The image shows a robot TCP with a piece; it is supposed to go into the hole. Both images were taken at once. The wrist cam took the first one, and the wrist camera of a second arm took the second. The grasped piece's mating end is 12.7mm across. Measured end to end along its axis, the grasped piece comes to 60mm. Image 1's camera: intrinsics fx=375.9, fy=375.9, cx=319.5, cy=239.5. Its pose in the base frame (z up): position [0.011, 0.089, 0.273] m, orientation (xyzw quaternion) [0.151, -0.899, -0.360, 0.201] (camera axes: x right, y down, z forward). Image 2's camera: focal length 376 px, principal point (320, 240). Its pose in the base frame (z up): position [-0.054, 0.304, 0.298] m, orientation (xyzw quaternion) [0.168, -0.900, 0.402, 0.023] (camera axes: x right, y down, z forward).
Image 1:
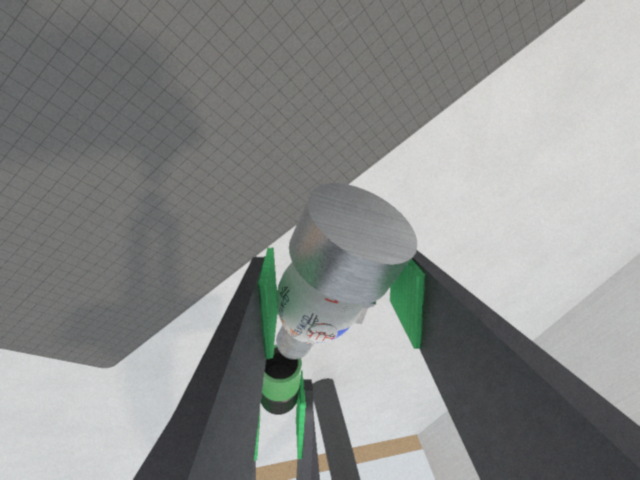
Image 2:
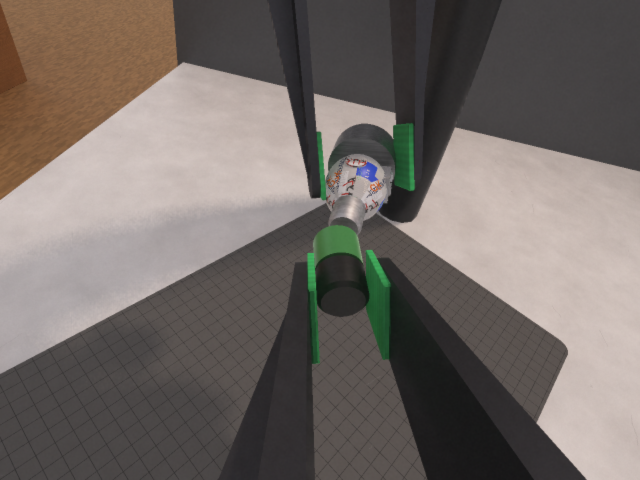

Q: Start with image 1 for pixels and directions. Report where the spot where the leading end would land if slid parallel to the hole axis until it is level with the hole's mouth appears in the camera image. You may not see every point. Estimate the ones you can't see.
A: (290, 359)
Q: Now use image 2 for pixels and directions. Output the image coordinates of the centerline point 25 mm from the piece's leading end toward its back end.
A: (354, 192)
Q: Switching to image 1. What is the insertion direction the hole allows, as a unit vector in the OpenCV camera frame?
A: [-0.09, 0.75, 0.66]
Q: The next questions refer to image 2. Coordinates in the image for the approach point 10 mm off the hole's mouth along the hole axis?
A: (333, 225)
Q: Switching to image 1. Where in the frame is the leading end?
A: (291, 345)
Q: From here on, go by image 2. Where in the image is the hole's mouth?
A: (335, 243)
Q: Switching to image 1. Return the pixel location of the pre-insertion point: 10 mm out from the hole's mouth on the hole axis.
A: (281, 347)
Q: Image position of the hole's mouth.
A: (280, 362)
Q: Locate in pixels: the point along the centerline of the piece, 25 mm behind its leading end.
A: (316, 302)
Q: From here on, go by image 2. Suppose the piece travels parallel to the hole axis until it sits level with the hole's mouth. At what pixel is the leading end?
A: (346, 245)
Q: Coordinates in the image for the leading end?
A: (343, 228)
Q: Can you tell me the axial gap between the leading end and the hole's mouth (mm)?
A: 9.5
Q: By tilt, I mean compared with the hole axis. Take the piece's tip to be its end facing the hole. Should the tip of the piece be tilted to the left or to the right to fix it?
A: The tip should be tilted to the right.
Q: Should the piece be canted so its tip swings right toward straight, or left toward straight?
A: Right
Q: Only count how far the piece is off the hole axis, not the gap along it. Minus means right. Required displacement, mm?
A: 3.6 mm
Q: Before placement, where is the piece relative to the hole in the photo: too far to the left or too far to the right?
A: It's too far to the right.
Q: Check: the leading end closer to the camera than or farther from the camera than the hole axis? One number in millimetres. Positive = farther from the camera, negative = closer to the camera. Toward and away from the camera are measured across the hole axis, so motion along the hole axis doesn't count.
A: 1.6
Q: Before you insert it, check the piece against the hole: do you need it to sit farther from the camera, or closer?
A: Closer
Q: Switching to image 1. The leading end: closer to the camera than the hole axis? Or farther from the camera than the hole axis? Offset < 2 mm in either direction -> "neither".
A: neither
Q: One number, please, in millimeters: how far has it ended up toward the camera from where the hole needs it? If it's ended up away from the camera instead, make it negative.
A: -1.4 mm
